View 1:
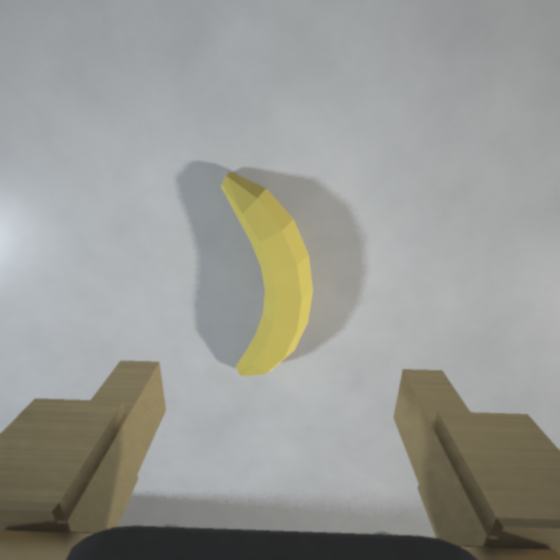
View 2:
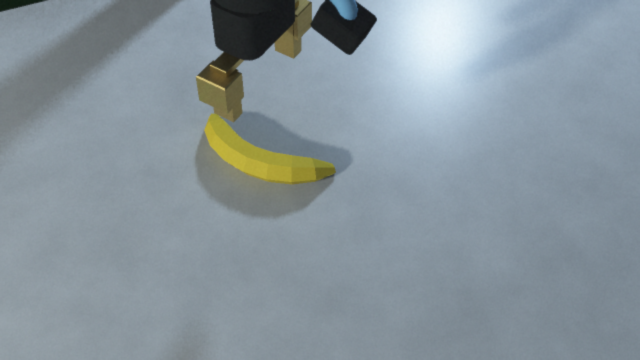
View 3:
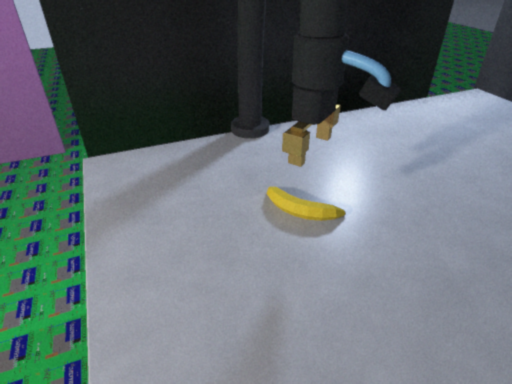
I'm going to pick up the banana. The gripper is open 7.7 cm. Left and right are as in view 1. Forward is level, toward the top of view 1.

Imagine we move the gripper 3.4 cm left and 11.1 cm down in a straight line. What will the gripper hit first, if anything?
The banana
